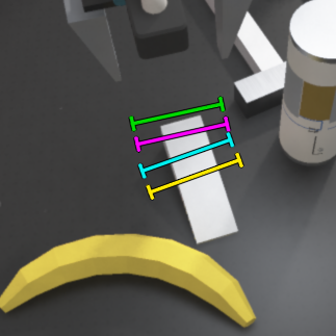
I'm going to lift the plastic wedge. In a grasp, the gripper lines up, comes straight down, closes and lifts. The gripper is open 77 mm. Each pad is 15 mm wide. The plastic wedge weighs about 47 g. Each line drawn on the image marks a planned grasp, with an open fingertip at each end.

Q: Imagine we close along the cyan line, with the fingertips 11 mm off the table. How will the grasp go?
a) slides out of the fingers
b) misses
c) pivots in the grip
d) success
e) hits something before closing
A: d
